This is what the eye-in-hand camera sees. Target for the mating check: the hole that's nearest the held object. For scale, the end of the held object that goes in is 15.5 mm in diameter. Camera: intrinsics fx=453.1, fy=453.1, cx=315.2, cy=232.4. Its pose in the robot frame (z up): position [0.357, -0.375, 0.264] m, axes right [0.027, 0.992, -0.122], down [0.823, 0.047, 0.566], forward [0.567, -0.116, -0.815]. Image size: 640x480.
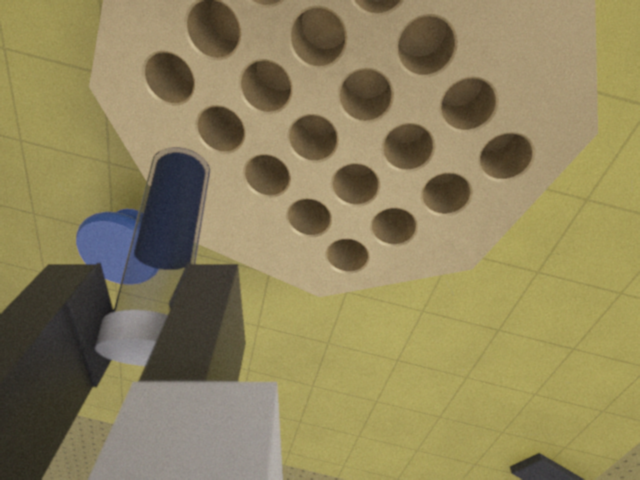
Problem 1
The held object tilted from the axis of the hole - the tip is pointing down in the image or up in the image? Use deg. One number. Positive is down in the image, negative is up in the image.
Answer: -23
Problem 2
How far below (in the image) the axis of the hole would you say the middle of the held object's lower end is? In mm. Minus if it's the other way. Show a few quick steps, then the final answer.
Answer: Tip at [182, 164], hole at [220, 130]
Gap along the axis ≈ 34.1 mm
Pushed straight in, it lands at [219, 119]
Its miss has a component of 10.9 px up in the image
Scale that way ≈ 2.86 px/mm
Offset = 10.9 / 2.86 = 3.8 mm
Answer: -3.8
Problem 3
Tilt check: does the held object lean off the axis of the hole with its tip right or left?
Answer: Left
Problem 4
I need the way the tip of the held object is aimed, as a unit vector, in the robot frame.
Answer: [-0.39, -0.10, -0.92]
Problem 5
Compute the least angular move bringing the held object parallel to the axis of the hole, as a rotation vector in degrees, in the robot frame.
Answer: [6, -23, 0]
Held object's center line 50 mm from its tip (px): [145, 342]
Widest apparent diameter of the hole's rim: 50 px
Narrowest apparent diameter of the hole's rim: 42 px
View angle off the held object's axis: 51°
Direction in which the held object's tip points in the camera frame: [0.00, -0.84, 0.54]
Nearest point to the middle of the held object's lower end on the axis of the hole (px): [184, 177]
